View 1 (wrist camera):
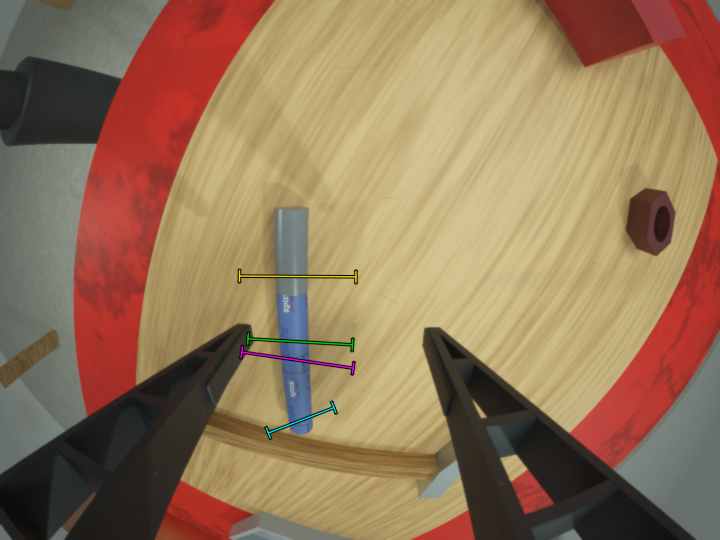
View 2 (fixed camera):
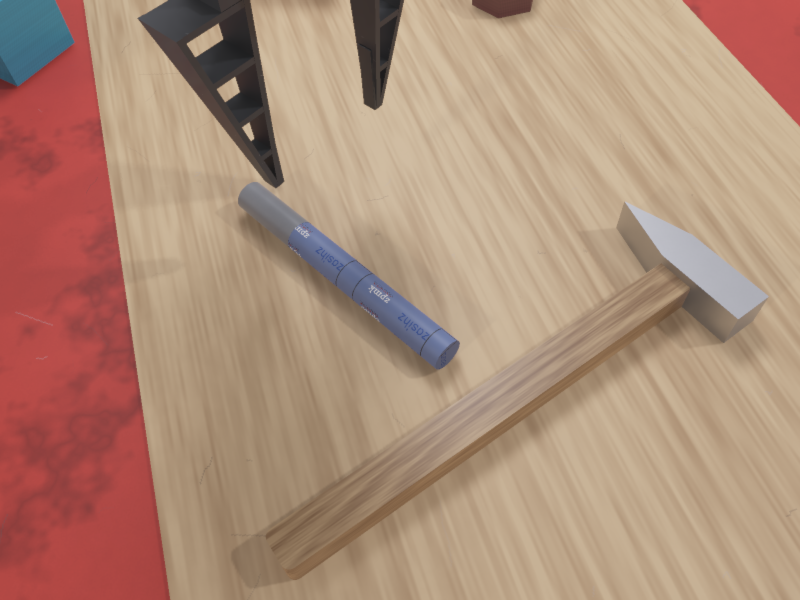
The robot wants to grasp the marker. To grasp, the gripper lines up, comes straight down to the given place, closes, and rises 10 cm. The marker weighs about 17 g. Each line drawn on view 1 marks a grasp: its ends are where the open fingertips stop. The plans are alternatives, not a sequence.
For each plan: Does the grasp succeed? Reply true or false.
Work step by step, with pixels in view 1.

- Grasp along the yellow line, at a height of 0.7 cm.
Open fingertips: [239, 276] and [355, 276]
Way in: clear.
The fingers overlap it by 0.9 cm from their tips.
Width at the pads: 1.6 cm
Once gripped, the pads press on it head-on.
Weight: about 17 g
Center of mass: [294, 340], 3.6 cm horizontally from the middle of where it's gripped
The pads can hold that.
Answer: true

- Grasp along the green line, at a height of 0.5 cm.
Open fingertips: [247, 338] and [352, 344]
Way in: clear.
The fingers overlap it by 1.1 cm from their tips.
Width at the pads: 1.5 cm
Once gripped, the pads press on it head-on.
Weight: about 17 g
Center of mass: [294, 340], 0.3 cm horizontally from the middle of where it's gripped
The pads can hold that.
Answer: true
